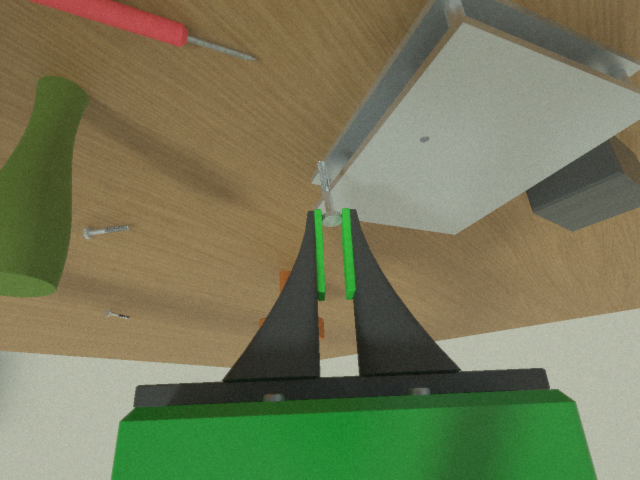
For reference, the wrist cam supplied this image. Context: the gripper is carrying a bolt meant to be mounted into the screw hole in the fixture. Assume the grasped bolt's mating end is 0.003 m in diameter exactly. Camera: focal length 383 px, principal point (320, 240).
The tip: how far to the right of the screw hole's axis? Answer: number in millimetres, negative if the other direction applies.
-38.1
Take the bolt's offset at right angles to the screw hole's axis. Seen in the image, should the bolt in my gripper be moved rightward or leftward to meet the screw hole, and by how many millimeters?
Rightward, 38.1 mm
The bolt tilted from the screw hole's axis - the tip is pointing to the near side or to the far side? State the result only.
far side
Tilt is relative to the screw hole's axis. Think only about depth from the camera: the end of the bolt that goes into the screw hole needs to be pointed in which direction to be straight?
Toward the camera
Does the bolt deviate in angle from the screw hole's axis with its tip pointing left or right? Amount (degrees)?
6 degrees left
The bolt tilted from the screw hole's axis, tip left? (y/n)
yes
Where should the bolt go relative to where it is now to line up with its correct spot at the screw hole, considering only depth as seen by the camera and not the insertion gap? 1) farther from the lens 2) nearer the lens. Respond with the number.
2
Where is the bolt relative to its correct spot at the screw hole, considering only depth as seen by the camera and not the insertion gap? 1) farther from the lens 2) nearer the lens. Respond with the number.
1
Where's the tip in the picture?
(321, 163)
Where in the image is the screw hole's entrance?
(424, 139)
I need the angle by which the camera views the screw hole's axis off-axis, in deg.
53
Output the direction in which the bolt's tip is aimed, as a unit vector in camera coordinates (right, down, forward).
[-0.14, -0.84, 0.52]
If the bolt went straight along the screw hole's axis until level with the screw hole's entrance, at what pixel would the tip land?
(321, 160)
